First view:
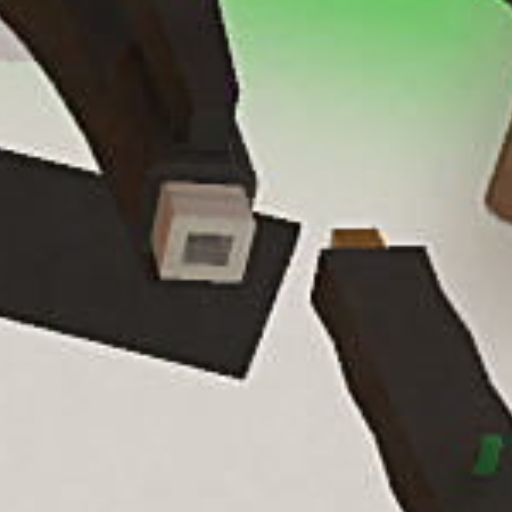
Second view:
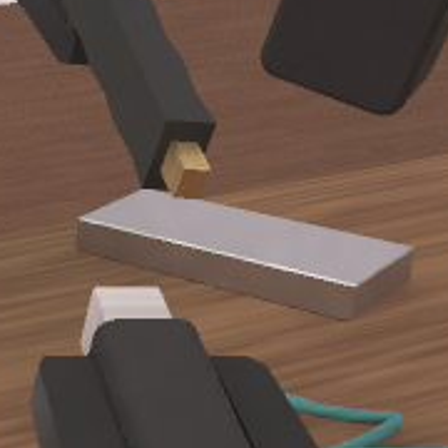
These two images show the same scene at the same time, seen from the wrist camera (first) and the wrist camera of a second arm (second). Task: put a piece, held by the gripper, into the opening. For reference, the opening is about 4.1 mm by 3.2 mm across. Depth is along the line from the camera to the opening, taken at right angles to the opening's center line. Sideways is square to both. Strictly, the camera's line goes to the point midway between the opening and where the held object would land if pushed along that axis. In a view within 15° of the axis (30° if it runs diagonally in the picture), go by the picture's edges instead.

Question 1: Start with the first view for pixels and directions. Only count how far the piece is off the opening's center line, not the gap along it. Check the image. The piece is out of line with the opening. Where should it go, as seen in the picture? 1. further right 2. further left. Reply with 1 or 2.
2
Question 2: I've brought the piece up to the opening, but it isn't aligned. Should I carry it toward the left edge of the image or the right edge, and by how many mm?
The left edge, 11.2 mm
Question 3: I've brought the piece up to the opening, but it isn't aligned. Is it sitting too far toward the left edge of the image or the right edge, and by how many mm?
The right edge, 11.2 mm
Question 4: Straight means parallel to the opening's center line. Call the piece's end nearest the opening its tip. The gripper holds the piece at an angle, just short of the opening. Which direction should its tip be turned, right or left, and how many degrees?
Right, 1.8 degrees
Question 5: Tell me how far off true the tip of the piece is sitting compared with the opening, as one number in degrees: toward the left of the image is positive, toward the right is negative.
1.8°
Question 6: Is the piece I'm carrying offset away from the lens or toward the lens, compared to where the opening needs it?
It's offset toward the lens.
